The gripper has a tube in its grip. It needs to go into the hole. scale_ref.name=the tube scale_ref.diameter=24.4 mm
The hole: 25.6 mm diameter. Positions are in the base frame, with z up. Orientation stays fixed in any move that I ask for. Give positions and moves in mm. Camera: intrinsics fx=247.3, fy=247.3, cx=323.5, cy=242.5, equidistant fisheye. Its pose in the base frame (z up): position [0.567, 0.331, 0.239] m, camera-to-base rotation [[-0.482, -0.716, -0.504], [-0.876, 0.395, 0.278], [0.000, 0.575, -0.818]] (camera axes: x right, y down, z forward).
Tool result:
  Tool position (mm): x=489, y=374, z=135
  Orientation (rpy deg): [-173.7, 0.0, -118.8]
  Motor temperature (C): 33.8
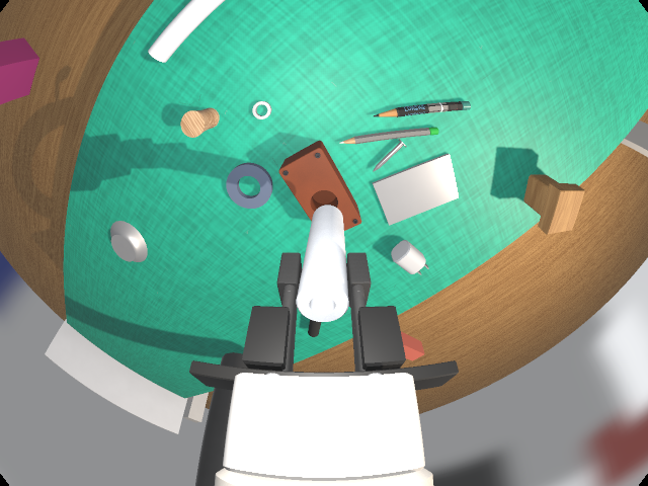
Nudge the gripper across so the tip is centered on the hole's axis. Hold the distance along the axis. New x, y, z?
x=488, y=378, z=135

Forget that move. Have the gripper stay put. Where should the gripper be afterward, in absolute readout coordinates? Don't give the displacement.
x=489, y=374, z=135

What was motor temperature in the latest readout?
33.8 C
